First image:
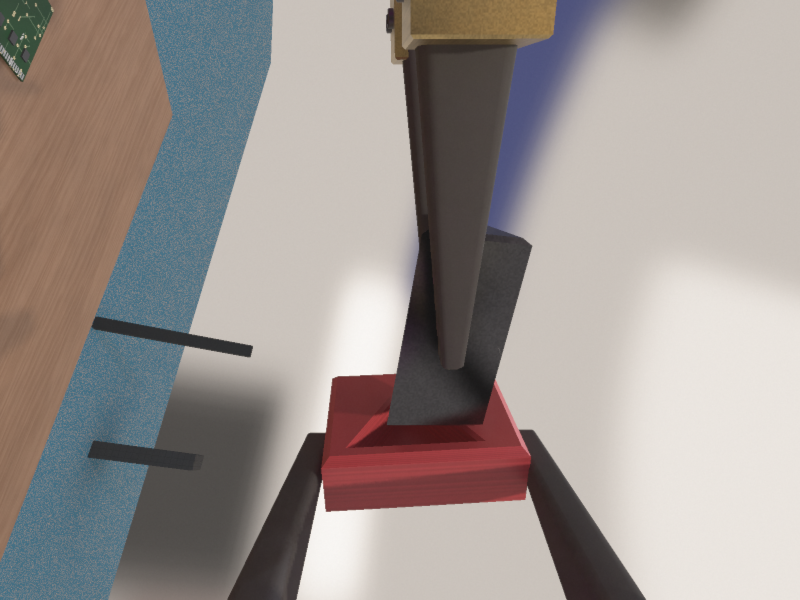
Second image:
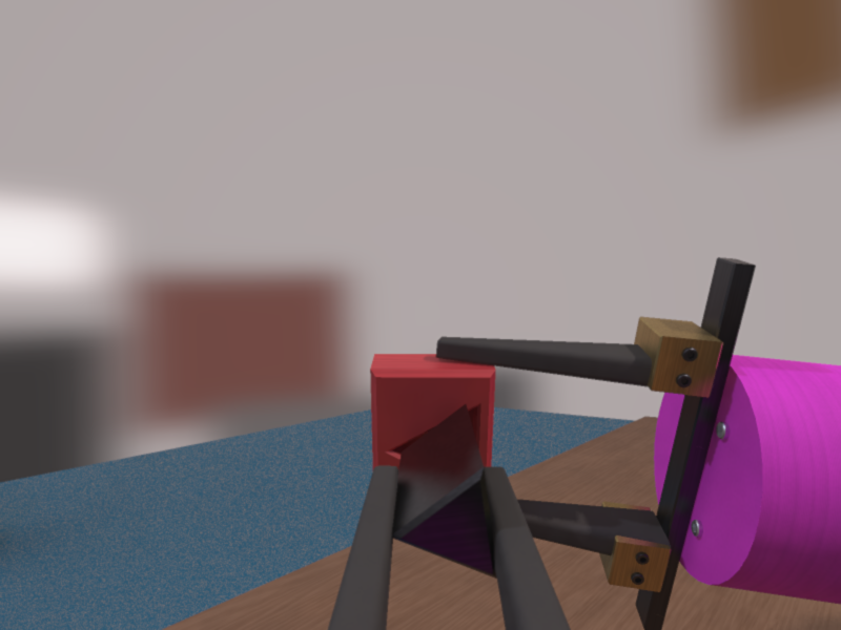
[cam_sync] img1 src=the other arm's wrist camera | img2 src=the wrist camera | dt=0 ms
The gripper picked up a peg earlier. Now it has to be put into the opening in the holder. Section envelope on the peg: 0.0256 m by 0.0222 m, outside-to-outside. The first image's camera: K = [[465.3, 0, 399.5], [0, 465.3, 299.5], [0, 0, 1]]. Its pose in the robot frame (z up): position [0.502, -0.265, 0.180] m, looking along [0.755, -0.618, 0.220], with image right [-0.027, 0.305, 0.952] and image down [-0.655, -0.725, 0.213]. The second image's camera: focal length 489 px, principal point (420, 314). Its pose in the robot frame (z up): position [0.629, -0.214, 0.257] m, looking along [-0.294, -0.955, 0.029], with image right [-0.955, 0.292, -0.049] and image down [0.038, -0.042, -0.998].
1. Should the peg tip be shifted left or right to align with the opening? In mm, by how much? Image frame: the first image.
Left, 4.1 mm
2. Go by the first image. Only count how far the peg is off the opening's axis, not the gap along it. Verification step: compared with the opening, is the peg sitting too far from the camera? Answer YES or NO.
YES
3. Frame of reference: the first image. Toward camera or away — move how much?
0.6 mm toward the camera.
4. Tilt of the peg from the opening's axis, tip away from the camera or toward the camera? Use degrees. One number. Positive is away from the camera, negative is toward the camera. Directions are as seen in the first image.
-2
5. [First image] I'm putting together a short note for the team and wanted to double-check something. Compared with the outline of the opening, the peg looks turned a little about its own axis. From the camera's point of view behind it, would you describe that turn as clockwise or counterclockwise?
Counterclockwise
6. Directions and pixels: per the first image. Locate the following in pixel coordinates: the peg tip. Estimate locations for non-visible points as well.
(427, 410)
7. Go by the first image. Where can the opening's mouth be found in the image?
(412, 418)
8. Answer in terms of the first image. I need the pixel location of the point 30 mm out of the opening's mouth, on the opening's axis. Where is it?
(412, 318)
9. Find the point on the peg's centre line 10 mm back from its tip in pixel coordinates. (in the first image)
(434, 378)
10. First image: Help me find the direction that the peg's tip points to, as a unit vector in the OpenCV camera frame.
[-0.16, 0.91, 0.38]
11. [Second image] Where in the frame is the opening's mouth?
(447, 452)
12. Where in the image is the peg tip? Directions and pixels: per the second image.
(447, 444)
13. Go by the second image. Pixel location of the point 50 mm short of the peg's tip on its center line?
(457, 529)
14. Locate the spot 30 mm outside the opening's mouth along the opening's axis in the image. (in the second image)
(453, 513)
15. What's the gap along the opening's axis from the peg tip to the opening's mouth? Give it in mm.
2.3 mm
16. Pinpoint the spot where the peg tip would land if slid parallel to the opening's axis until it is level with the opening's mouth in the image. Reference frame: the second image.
(447, 441)
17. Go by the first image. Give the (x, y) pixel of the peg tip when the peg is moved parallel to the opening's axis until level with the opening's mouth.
(427, 417)
